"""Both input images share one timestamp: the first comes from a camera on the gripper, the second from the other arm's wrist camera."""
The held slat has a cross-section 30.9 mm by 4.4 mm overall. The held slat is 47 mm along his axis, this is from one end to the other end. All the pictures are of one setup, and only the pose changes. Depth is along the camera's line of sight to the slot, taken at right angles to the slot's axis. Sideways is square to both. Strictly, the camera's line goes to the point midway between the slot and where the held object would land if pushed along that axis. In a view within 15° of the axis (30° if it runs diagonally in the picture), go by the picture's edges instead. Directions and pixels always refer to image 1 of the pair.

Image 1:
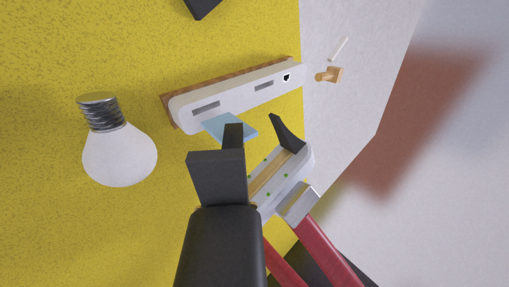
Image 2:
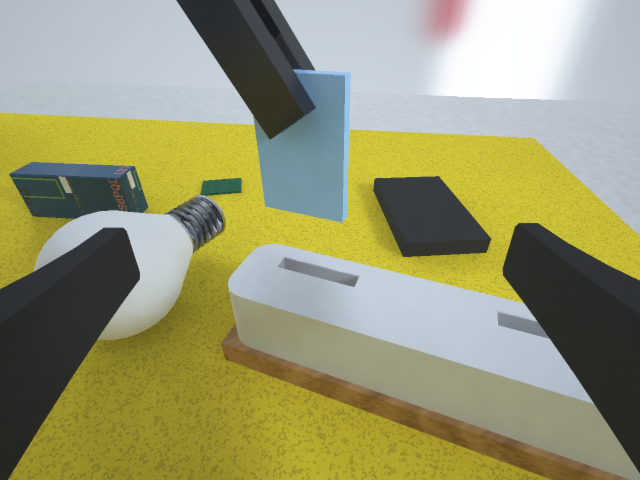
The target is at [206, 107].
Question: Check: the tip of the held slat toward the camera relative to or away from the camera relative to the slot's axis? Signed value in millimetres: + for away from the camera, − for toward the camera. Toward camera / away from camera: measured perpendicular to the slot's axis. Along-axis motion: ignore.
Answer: -3.2
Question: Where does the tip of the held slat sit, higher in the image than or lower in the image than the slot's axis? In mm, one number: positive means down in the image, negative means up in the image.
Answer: 3.9
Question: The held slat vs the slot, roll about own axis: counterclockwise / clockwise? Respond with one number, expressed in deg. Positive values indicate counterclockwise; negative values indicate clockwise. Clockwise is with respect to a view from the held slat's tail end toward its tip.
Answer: -2
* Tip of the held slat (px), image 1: [215, 118]
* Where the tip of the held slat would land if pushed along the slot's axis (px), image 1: [202, 109]
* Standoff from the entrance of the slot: 26.8 mm

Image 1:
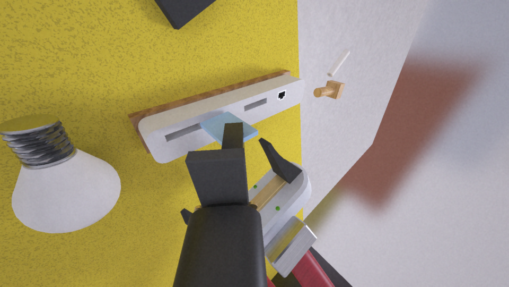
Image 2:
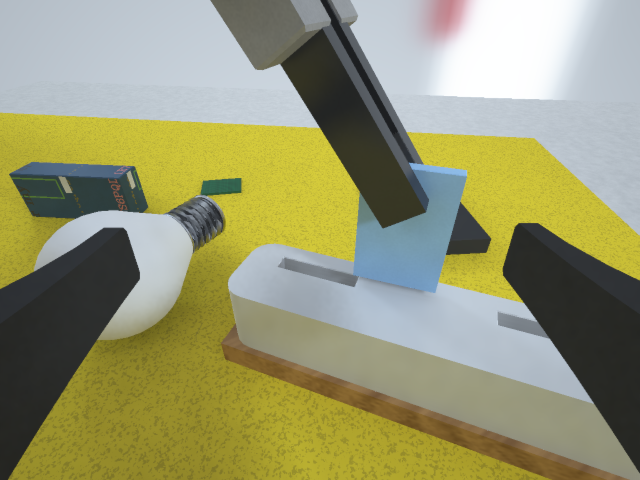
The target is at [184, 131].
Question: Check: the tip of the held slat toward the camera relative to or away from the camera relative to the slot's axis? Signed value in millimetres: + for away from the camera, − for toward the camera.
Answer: 12.4
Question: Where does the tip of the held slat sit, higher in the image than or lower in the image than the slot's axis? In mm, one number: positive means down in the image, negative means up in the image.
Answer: -27.7
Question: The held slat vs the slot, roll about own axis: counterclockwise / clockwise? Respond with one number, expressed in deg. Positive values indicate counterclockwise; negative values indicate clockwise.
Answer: 3
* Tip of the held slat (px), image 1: [214, 118]
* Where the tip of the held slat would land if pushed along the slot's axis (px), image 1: [213, 117]
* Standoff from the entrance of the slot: 2.4 mm
